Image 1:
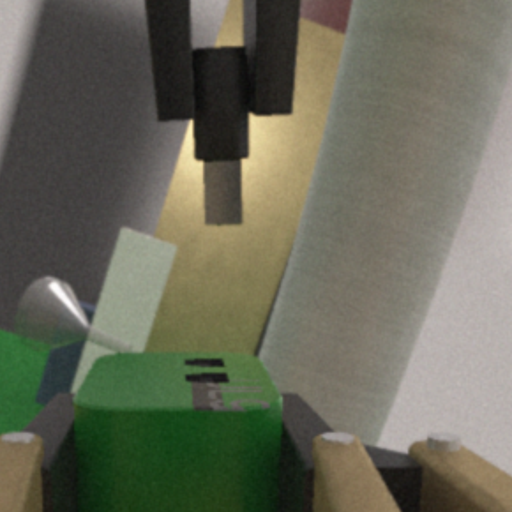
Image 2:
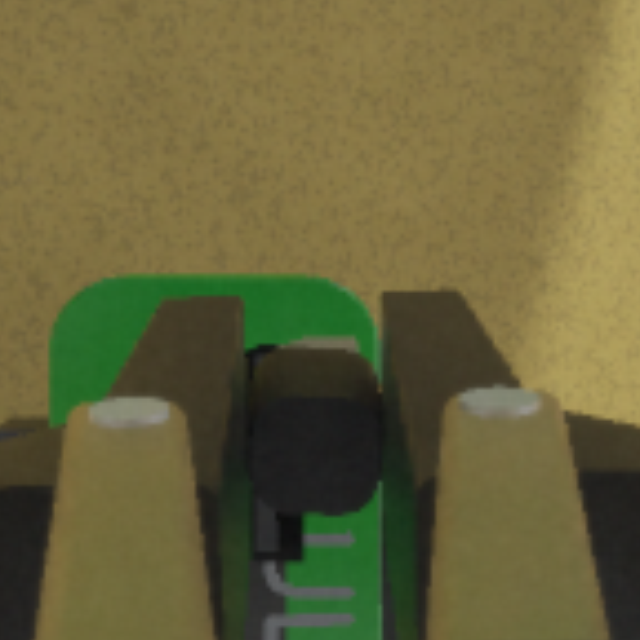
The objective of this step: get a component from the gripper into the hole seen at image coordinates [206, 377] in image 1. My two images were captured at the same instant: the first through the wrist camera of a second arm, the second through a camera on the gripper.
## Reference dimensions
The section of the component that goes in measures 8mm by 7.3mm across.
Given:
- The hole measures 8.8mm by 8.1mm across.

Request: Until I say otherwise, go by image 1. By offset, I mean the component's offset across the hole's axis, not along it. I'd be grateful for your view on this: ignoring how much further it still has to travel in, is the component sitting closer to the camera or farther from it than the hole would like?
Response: farther
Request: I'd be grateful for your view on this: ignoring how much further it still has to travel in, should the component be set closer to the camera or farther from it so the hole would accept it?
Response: closer
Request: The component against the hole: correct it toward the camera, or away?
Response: toward the camera
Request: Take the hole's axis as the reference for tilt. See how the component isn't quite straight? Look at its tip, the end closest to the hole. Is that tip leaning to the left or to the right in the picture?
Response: Right
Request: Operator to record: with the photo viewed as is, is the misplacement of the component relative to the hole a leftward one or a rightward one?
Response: Rightward
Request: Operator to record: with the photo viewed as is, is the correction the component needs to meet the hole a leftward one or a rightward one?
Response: Leftward
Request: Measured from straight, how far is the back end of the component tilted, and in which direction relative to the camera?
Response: 7°, toward the camera
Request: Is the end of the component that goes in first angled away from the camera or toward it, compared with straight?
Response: away
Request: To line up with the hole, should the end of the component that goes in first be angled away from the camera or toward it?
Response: toward
